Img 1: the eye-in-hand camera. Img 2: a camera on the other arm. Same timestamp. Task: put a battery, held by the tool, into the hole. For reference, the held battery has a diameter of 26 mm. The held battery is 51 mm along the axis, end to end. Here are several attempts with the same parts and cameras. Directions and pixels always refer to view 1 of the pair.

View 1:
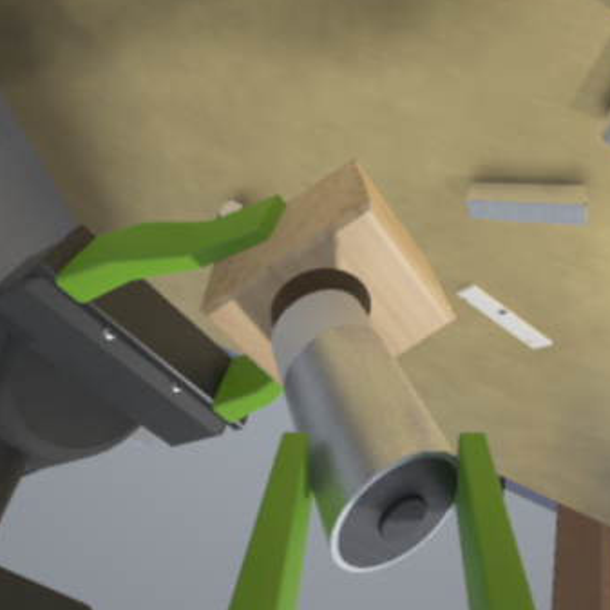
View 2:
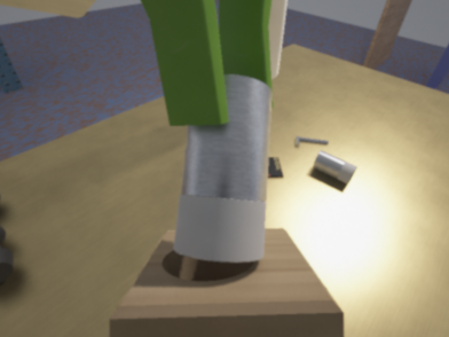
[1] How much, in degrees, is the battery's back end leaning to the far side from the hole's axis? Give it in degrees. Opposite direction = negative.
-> -1
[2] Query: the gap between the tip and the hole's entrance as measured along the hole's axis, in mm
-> 3

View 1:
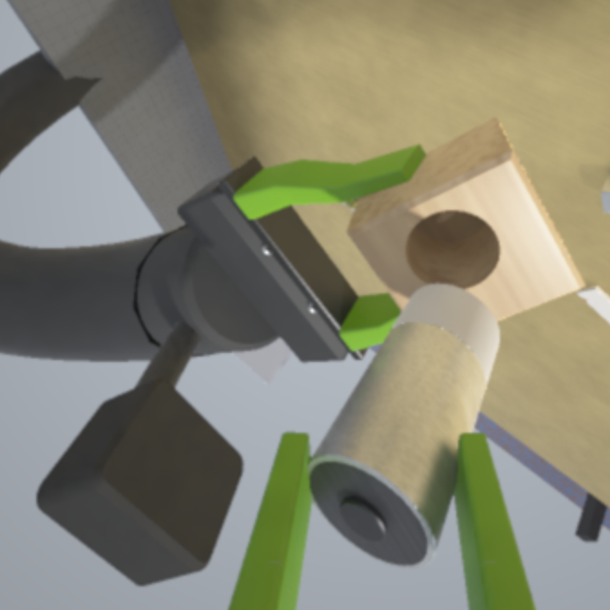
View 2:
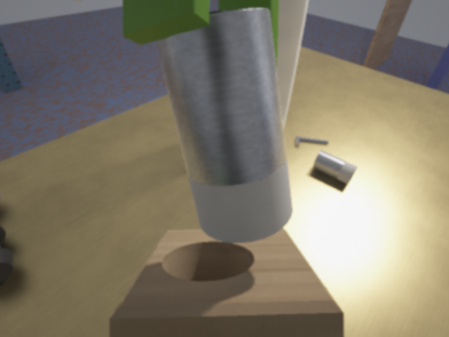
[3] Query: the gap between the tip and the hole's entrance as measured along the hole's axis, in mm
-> 15

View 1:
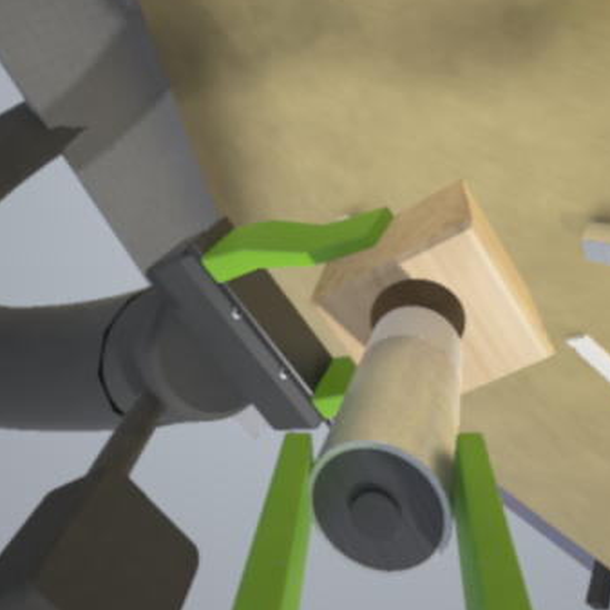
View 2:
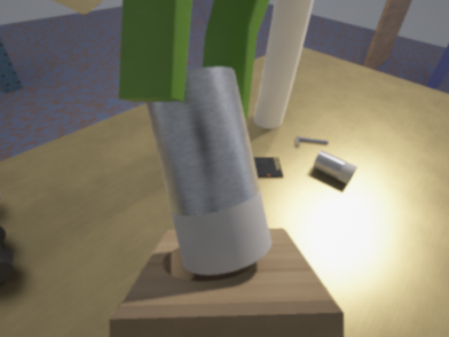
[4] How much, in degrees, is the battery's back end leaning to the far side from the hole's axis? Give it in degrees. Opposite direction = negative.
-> -9
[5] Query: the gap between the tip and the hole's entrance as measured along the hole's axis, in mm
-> 4

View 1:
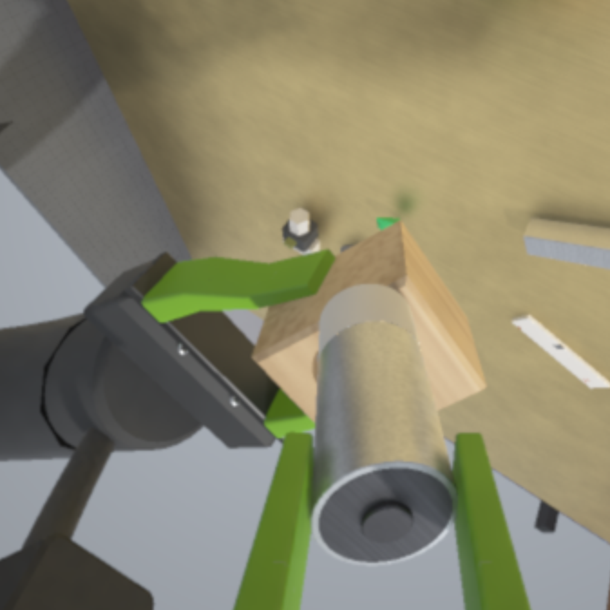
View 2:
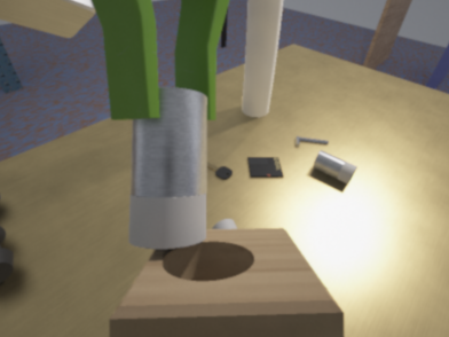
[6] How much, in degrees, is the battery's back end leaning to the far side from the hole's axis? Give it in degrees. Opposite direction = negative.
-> -2
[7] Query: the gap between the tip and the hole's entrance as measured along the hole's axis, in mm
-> 2

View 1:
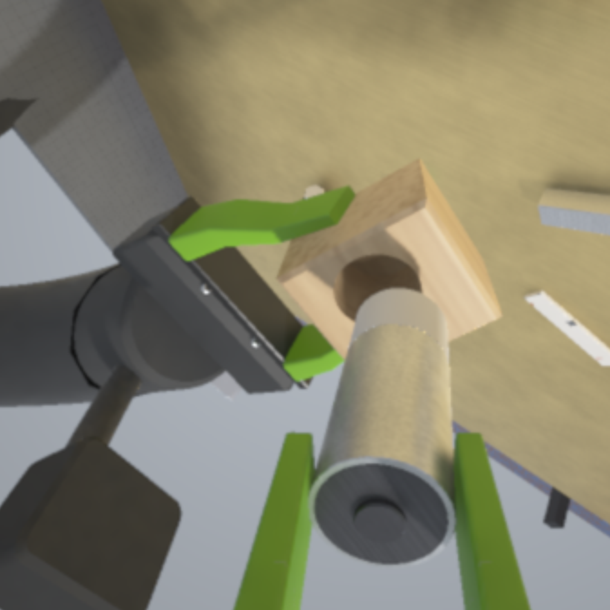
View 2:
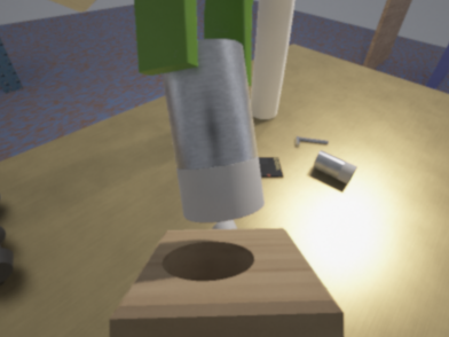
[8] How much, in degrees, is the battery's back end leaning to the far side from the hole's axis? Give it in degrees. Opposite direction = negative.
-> -5
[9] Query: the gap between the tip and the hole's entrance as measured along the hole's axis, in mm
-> 14
